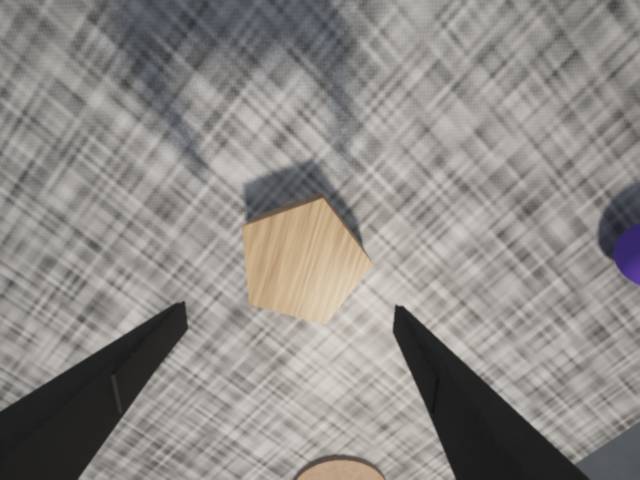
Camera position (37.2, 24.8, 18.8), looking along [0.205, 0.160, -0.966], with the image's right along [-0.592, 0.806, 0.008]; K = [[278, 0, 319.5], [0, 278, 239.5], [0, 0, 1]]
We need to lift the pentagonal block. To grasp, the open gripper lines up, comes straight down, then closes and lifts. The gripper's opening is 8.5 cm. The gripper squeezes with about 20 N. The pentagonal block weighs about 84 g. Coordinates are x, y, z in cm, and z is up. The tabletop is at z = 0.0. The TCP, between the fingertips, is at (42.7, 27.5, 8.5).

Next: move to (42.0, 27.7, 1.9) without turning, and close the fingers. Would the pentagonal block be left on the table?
No
